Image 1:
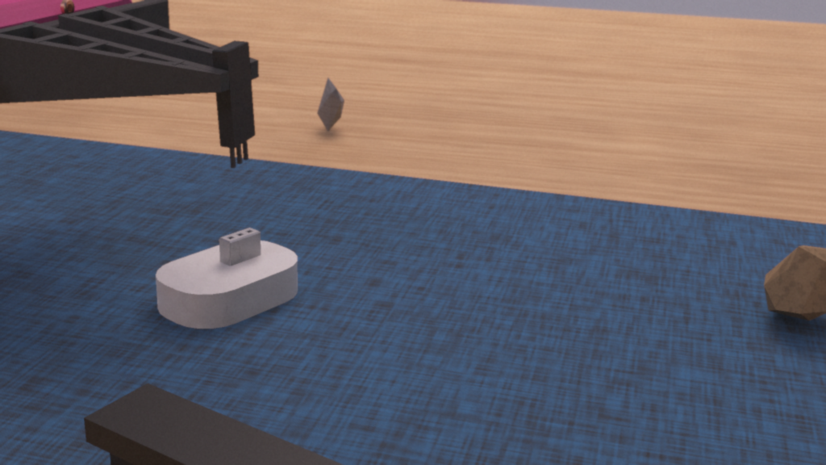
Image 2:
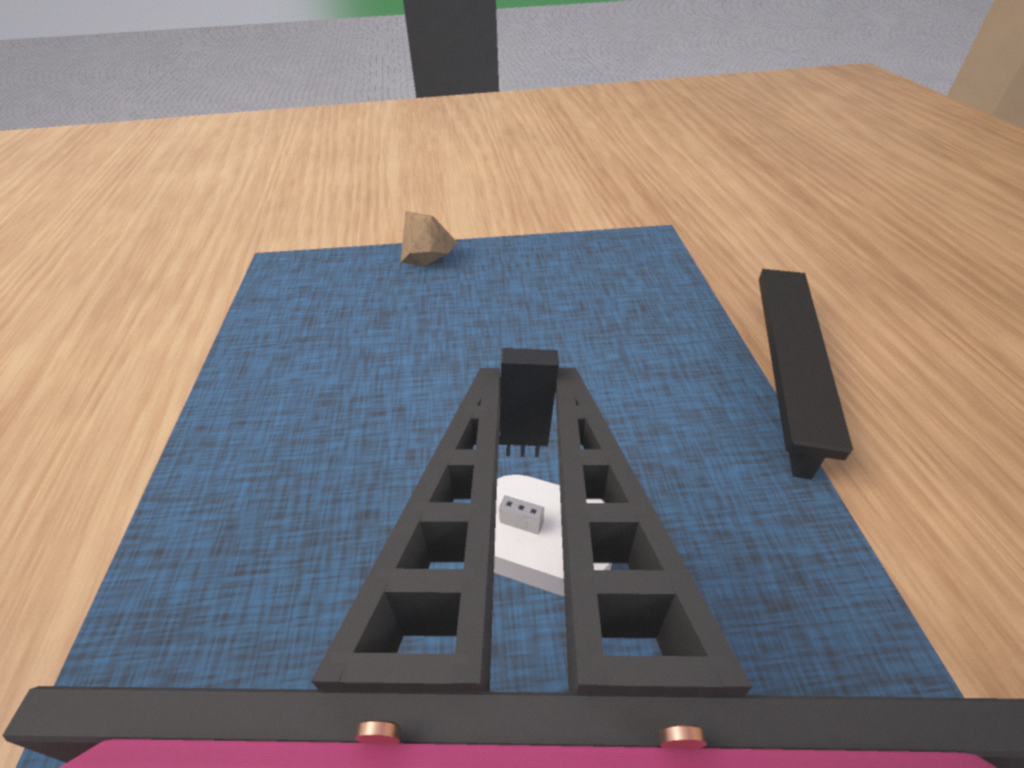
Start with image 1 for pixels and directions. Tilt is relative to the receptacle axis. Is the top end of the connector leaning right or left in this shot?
Left.

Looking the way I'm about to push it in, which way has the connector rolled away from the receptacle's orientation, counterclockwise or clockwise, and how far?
Counterclockwise, 19.2°.

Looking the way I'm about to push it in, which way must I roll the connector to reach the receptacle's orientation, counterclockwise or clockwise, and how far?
Clockwise, 19.2°.

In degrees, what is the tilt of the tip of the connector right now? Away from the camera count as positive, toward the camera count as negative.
+2.2°

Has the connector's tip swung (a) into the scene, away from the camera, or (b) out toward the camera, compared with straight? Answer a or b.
a

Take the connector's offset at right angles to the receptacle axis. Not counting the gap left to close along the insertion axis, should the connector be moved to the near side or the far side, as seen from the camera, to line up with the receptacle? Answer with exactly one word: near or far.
far
